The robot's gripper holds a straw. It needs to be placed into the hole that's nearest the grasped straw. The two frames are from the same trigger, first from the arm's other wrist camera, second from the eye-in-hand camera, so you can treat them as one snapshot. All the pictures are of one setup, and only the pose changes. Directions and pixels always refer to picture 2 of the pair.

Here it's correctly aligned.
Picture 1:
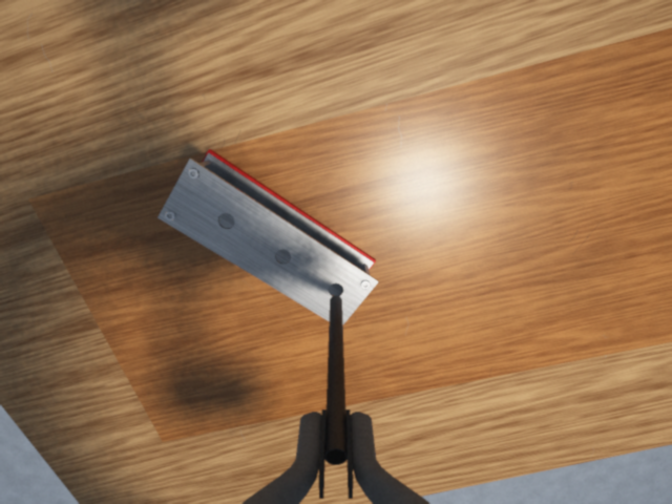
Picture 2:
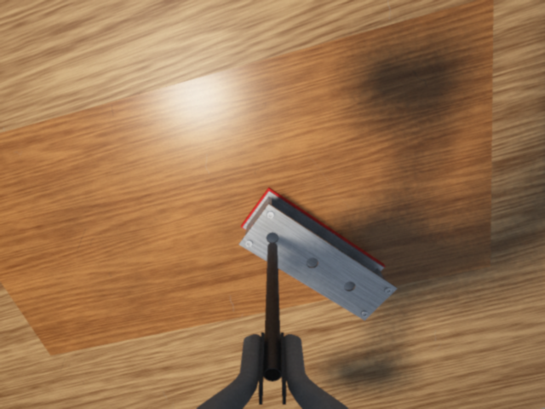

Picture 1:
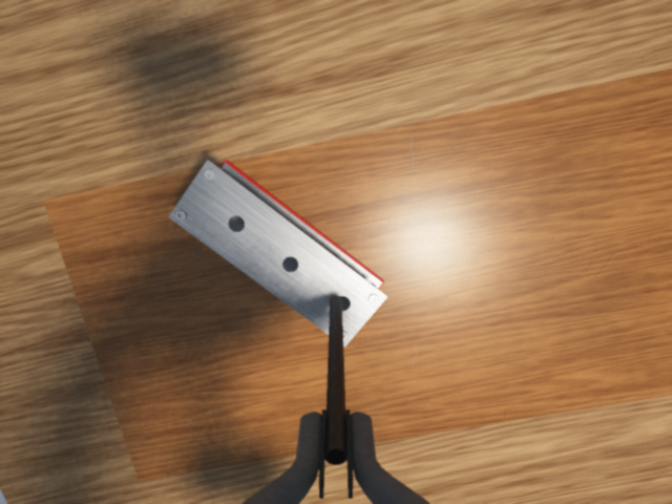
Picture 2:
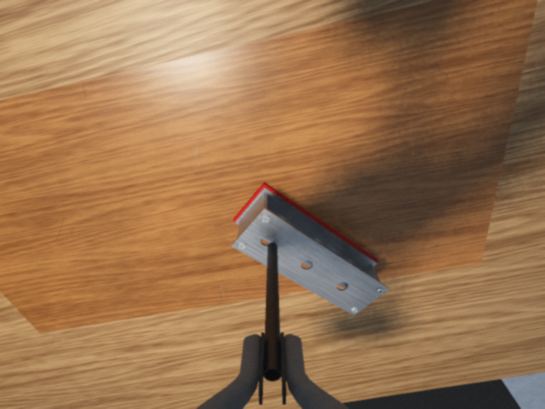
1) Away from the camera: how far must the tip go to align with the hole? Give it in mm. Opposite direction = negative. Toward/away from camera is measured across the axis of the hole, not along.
-2.7
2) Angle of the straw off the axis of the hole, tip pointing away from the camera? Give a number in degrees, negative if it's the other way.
10
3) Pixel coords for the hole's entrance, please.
x=267, y=241
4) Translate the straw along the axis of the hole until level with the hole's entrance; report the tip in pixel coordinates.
x=272, y=243
